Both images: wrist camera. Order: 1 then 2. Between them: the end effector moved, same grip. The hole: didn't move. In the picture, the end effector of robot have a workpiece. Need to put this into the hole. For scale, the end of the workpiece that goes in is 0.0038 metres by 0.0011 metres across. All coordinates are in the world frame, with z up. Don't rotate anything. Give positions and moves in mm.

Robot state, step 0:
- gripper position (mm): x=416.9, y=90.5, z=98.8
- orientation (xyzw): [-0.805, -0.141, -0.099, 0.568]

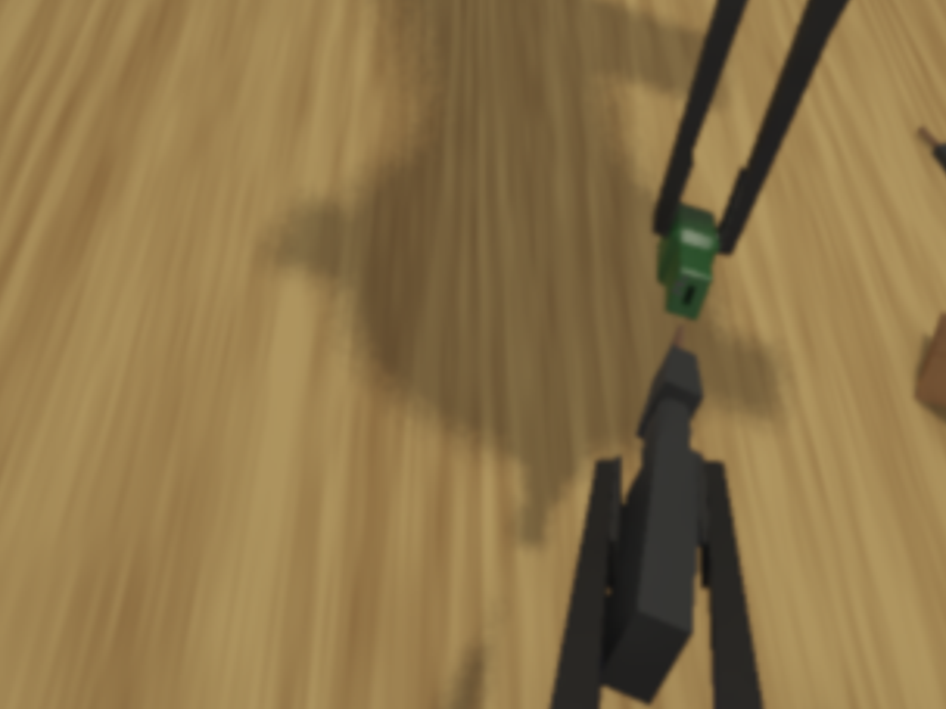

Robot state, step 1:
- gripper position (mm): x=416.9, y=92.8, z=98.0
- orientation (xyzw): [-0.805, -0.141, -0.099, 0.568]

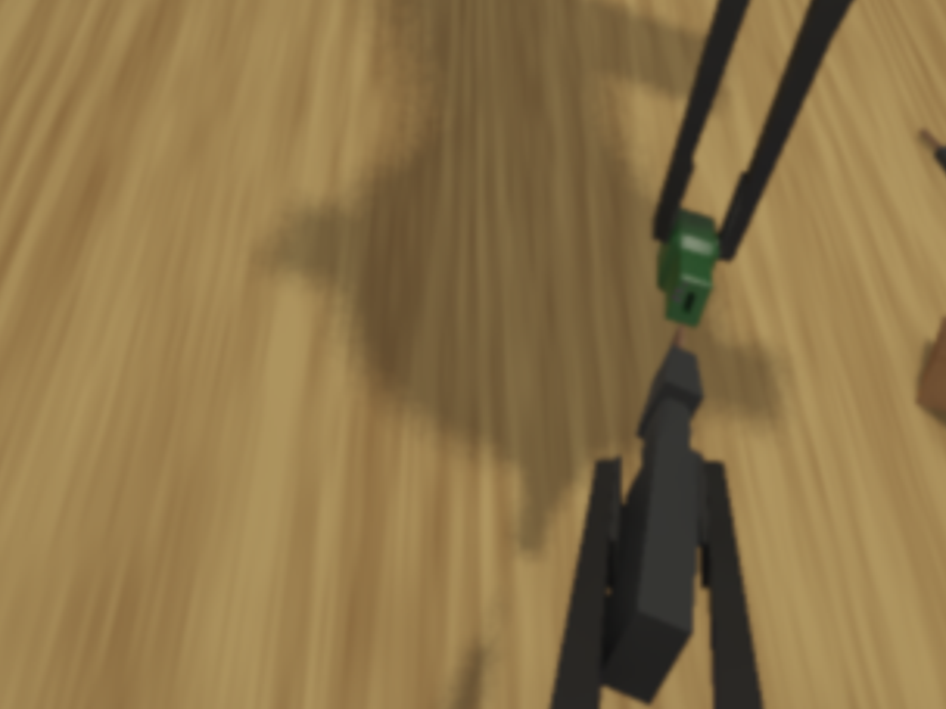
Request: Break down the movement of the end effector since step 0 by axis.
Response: x=0.0, y=2.3, z=-0.8
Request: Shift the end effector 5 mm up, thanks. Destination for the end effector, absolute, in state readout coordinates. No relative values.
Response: x=416.9, y=92.8, z=103.0
